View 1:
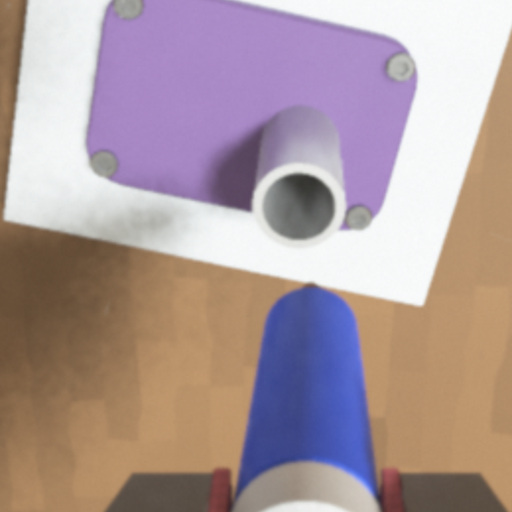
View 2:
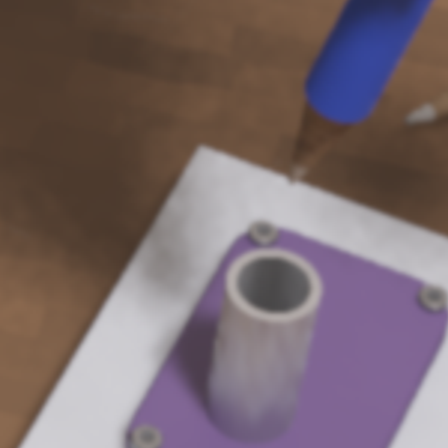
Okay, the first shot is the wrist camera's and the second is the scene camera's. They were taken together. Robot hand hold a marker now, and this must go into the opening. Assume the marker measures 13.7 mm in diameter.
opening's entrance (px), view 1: (299, 207)
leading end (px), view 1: (311, 284)
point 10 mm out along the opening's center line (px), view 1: (298, 227)
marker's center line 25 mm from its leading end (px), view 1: (310, 329)
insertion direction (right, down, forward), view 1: [0.00, -0.41, 0.91]
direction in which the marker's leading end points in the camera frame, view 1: [0.01, -0.20, 0.98]
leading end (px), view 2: (291, 182)
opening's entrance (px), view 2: (273, 284)
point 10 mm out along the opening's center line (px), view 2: (280, 252)
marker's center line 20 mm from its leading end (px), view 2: (327, 115)
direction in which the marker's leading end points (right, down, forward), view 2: [-0.24, 0.57, 0.78]
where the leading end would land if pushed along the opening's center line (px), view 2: (269, 293)
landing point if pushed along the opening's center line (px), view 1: (311, 209)
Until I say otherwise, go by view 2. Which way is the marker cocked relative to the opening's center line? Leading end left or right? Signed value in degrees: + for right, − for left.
-12.2
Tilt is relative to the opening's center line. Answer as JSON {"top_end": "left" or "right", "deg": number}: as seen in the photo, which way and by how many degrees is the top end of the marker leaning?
{"top_end": "right", "deg": 12.2}
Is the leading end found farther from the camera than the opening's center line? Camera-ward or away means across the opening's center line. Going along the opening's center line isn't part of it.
no
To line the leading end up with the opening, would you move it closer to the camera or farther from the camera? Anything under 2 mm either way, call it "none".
farther
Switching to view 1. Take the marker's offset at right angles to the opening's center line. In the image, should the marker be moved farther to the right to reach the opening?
No
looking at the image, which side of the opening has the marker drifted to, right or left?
right
